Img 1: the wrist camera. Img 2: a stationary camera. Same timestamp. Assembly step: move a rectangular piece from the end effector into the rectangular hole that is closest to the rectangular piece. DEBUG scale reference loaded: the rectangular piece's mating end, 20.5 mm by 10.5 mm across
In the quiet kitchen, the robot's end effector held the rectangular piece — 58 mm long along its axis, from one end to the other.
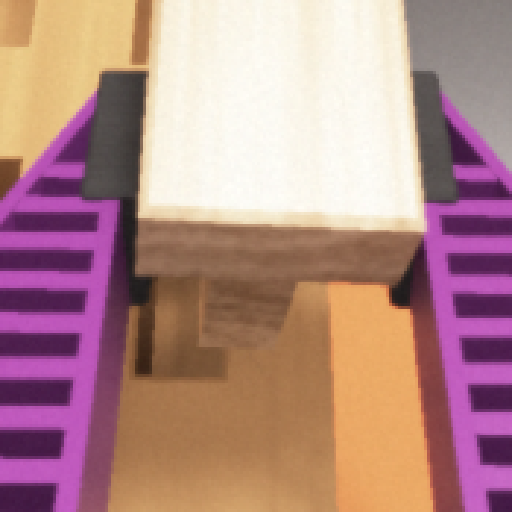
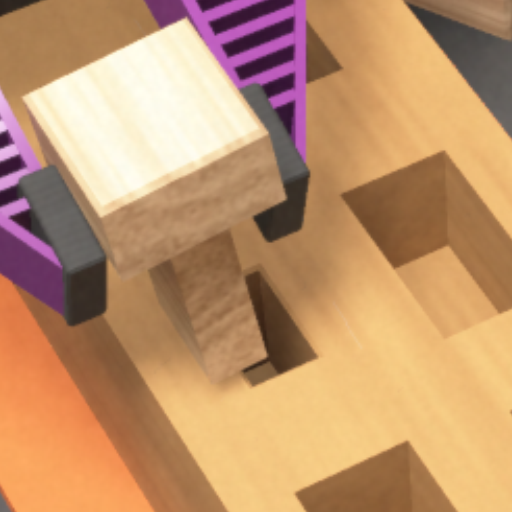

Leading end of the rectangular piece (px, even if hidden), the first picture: (236, 270)
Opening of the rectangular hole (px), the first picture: (182, 287)
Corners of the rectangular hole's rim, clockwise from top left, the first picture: (145, 208), (226, 208), (223, 375), (133, 374)
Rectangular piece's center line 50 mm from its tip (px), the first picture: (273, 116)
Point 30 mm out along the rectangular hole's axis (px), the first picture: (168, 207)
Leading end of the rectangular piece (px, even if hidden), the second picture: (213, 332)
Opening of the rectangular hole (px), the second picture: (255, 324)
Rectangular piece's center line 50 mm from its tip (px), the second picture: (153, 144)
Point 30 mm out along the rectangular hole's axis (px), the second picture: (241, 209)
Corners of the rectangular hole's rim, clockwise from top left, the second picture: (193, 295), (258, 267), (318, 354), (252, 384)
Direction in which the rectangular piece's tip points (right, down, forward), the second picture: [0.06, 0.58, 0.82]
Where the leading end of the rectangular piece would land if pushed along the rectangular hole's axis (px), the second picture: (215, 347)
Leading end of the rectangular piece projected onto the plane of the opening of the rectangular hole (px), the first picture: (237, 280)
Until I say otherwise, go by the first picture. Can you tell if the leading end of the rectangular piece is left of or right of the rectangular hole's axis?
Right
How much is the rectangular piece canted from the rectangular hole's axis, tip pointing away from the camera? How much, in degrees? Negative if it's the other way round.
1.0
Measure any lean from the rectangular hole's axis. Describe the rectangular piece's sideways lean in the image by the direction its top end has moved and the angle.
Right, 6.1°
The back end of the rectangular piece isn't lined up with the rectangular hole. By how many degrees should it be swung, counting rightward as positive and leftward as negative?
-6.1°
